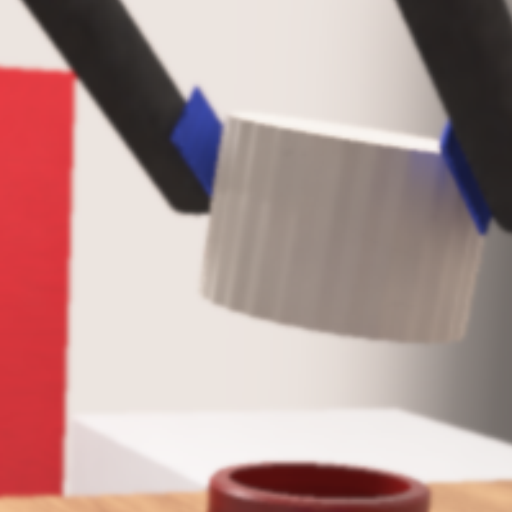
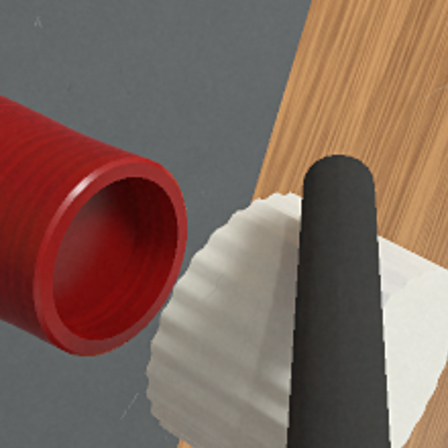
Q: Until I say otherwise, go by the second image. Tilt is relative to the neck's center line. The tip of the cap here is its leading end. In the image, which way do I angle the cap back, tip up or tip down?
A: Tip down
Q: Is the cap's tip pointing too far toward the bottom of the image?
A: No
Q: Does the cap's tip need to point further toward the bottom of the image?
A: Yes
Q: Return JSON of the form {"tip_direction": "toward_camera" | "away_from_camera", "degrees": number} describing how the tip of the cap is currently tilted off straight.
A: {"tip_direction": "toward_camera", "degrees": 4.8}
